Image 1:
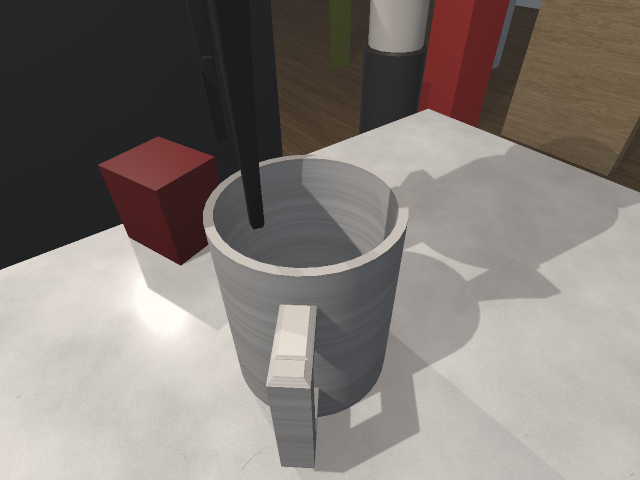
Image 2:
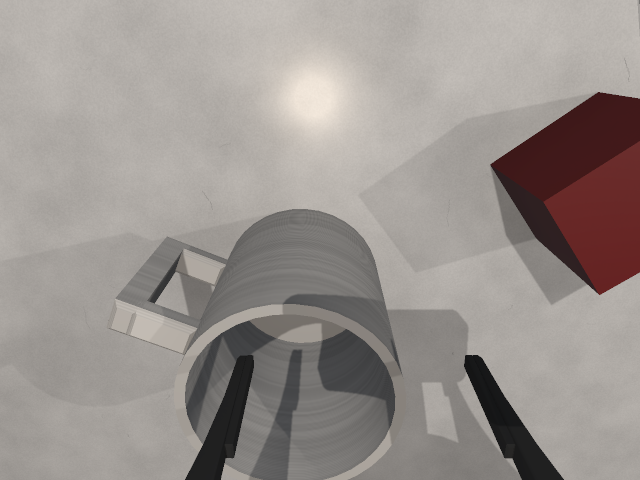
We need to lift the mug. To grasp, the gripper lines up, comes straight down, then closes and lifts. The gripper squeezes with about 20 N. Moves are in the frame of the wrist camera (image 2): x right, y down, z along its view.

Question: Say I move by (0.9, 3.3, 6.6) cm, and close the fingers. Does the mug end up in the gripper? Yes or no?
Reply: No

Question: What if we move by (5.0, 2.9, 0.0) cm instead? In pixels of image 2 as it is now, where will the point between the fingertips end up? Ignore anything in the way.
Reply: (527, 459)
